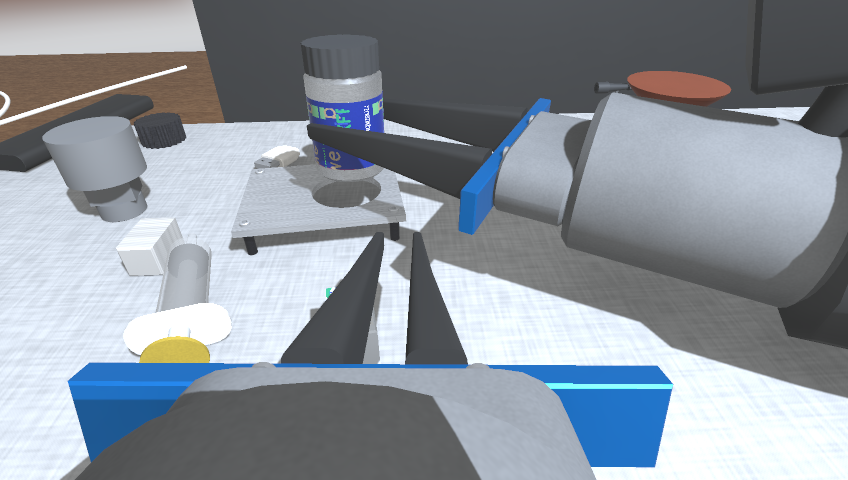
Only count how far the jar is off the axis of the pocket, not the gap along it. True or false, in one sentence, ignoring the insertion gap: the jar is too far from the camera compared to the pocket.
False, it is not too far from the camera.
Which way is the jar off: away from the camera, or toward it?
toward
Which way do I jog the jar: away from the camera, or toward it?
away
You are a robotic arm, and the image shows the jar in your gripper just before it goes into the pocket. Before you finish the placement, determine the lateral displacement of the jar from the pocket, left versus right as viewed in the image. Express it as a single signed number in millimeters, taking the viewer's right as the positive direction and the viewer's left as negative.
+3.8 mm
